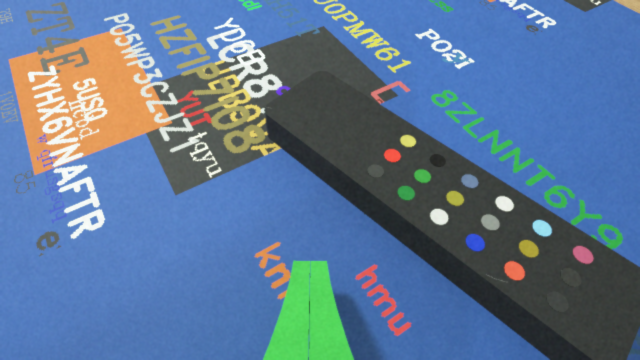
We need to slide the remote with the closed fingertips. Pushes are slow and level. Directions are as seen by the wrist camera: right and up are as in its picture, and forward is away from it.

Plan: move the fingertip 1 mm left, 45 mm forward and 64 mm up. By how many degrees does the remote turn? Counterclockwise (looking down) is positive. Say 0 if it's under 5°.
-13
